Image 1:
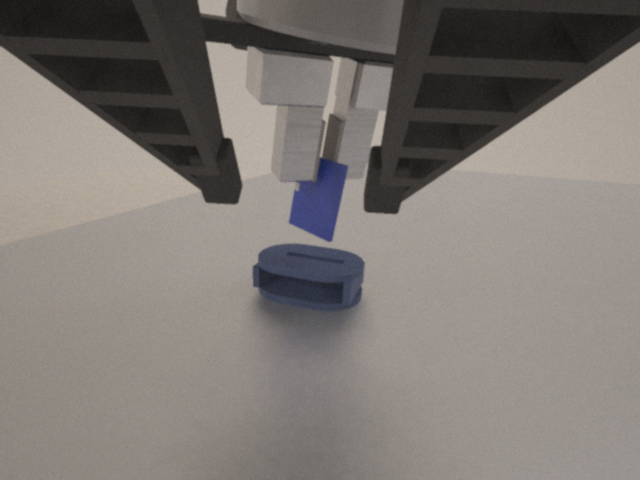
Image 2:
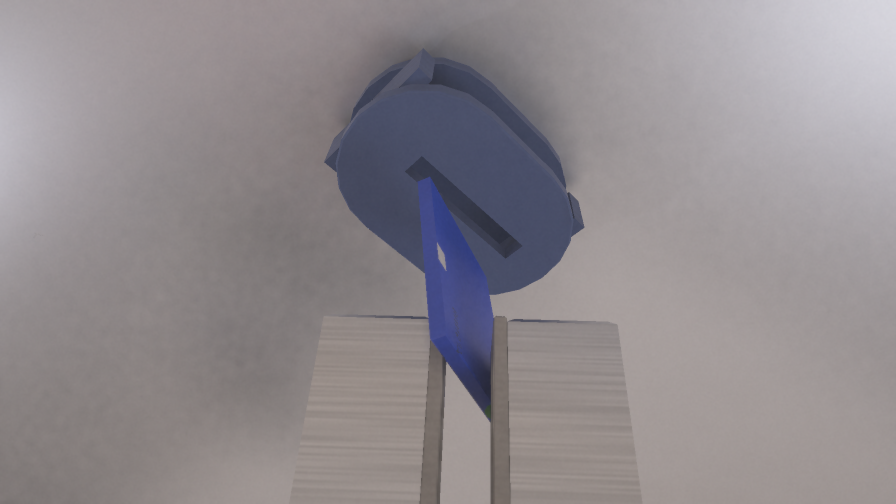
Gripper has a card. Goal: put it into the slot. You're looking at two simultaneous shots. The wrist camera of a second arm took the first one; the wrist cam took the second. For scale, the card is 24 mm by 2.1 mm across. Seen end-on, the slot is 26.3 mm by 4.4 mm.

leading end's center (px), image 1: x=309, y=232
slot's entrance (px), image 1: x=315, y=257
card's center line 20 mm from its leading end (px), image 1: x=318, y=187
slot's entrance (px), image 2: x=465, y=210
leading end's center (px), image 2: x=454, y=231
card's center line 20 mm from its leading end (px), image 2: x=466, y=321
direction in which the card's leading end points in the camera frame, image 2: [-0.08, -0.66, 0.75]
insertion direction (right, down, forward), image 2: [0.04, -0.59, 0.80]
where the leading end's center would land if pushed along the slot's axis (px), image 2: x=456, y=197
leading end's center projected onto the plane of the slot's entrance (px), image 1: x=308, y=256
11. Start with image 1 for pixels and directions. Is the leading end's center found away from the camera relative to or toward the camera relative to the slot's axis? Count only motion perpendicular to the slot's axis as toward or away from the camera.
away
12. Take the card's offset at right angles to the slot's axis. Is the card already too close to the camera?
No
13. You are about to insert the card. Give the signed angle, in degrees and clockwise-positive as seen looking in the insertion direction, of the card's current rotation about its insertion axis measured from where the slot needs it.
+22°
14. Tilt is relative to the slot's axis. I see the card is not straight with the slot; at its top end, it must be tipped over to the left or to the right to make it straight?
It must be tipped to the left.
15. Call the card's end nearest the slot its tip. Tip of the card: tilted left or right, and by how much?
Left by 9°
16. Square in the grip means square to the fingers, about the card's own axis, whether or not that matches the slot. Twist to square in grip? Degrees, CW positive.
+23°
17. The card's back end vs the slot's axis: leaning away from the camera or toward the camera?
toward
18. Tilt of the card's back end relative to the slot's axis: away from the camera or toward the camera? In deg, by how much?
toward, 2 degrees
